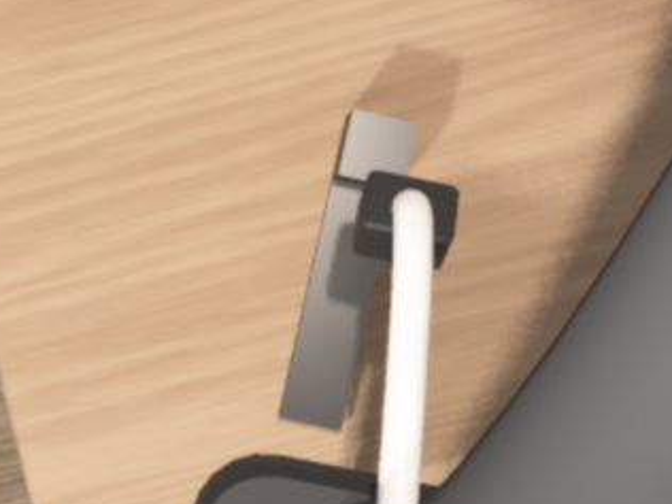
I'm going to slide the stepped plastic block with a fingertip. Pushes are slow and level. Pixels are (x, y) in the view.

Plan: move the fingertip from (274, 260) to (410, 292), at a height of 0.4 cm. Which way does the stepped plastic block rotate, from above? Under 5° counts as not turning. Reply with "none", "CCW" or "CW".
CCW
